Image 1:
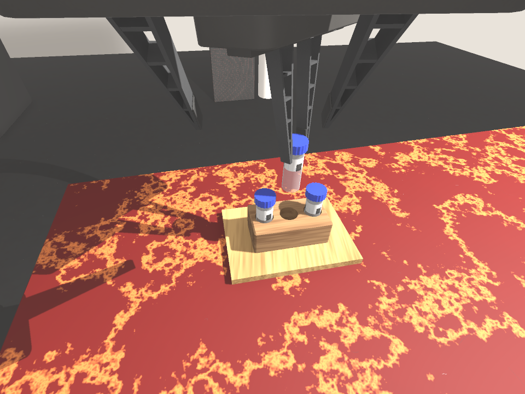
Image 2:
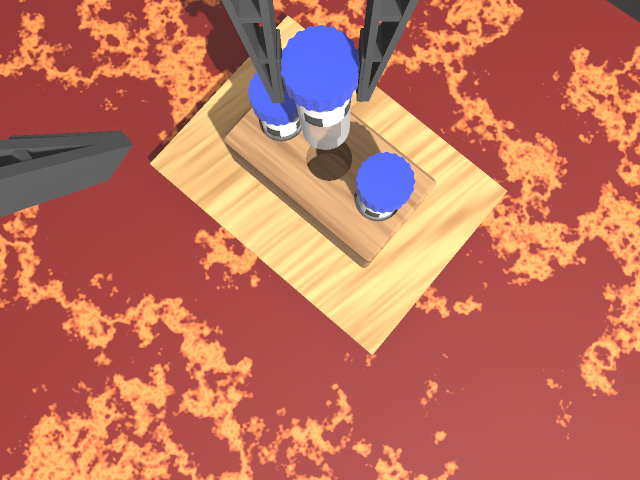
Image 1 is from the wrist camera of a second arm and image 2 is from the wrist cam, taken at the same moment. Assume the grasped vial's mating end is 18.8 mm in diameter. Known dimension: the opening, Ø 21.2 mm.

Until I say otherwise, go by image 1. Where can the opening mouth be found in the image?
(288, 213)

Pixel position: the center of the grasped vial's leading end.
(290, 187)

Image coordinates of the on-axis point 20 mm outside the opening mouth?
(290, 200)

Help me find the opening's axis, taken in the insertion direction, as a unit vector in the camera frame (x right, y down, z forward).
[-0.03, 0.76, 0.65]

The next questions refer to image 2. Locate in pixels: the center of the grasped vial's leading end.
(325, 127)

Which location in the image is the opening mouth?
(329, 158)

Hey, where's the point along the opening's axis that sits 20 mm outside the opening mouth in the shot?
(330, 144)

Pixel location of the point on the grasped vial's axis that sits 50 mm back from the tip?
(320, 74)

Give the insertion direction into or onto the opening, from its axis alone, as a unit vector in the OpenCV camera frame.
[0.00, 0.15, 0.99]

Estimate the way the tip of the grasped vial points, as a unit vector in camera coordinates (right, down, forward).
[0.04, 0.13, 0.99]

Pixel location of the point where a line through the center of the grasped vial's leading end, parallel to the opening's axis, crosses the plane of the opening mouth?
(324, 157)

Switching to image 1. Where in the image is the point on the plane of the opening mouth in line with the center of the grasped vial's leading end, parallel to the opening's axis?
(287, 214)

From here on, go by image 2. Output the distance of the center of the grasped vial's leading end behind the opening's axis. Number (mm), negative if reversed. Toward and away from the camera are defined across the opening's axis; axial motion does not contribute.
0

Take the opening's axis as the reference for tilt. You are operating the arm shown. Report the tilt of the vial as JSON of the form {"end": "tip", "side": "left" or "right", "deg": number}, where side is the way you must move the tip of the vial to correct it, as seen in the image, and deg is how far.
{"end": "tip", "side": "left", "deg": 2.3}

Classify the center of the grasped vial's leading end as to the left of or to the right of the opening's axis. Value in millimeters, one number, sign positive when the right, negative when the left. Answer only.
-2

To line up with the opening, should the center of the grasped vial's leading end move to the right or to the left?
Right

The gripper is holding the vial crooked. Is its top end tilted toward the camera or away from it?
toward

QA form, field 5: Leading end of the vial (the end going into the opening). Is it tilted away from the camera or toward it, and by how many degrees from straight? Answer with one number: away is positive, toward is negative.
1.6°
